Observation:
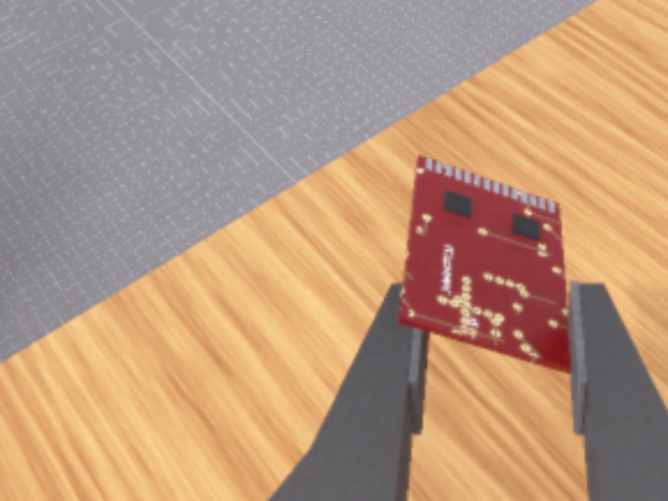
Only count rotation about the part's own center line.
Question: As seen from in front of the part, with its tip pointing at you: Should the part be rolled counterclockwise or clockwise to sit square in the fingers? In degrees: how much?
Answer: Clockwise, 23°

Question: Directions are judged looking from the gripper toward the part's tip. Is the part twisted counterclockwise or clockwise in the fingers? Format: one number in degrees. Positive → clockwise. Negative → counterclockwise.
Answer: +23

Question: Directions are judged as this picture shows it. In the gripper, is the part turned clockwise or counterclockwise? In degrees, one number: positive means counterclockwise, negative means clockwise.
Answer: -23

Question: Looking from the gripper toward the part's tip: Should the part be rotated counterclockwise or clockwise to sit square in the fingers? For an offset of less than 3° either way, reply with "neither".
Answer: Counterclockwise
